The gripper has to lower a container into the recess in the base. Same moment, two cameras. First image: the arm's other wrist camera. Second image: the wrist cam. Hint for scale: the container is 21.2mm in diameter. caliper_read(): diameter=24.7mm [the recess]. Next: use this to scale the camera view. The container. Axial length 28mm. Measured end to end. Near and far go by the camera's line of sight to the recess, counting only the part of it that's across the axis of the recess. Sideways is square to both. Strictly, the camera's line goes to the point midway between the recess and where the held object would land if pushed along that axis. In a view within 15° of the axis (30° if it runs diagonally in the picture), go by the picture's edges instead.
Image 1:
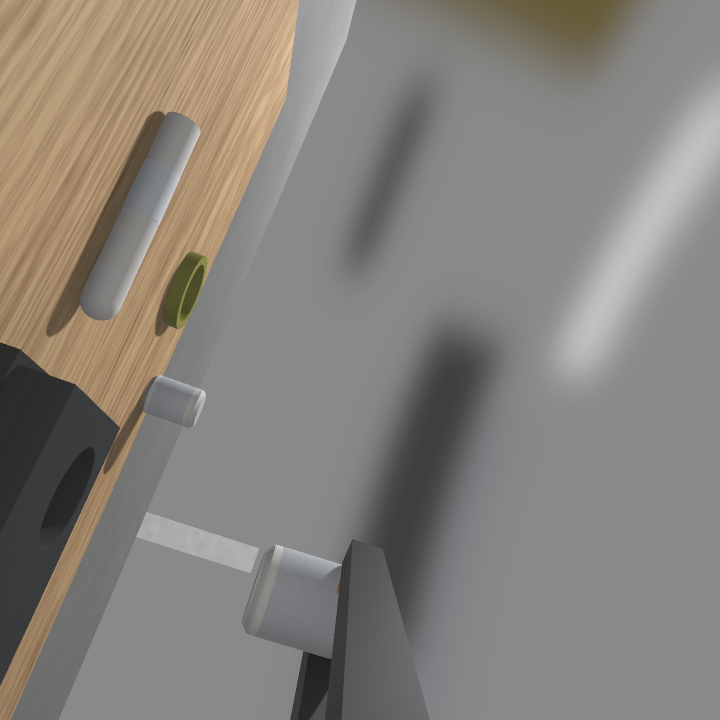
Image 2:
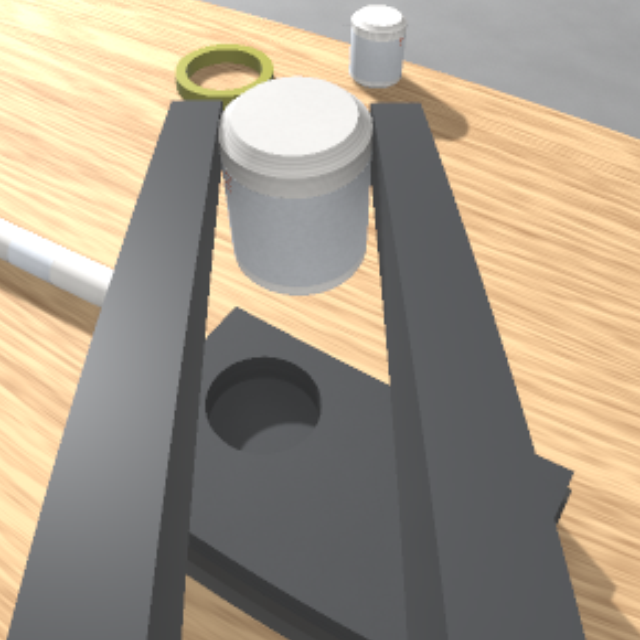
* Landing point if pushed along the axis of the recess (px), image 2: [296, 408]
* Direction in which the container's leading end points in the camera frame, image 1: [-0.94, -0.32, -0.07]
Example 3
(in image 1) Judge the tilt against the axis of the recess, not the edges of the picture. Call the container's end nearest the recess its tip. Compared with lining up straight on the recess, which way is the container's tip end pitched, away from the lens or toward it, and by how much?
Away from the lens, 3.6°
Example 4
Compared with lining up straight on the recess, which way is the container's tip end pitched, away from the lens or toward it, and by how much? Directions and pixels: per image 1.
Away from the lens, 3.6°
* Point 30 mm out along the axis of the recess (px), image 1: [191, 536]
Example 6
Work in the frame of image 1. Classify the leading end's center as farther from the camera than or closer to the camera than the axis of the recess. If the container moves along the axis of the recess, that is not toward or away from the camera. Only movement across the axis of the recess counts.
Farther
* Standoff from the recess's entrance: 48.3 mm
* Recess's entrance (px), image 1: [68, 497]
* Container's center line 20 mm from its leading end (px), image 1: [330, 608]
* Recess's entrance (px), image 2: [263, 403]
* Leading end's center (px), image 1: [253, 585]
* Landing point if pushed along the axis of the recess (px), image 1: [59, 524]
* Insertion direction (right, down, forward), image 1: [-0.93, -0.35, -0.12]
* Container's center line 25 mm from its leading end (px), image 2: [295, 131]
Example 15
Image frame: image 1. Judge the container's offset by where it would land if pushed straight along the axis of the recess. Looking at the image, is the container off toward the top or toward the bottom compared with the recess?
It's off toward the bottom of the image.
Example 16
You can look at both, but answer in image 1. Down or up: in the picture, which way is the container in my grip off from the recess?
down
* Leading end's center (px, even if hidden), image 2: [300, 251]
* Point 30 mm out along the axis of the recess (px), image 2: [259, 316]
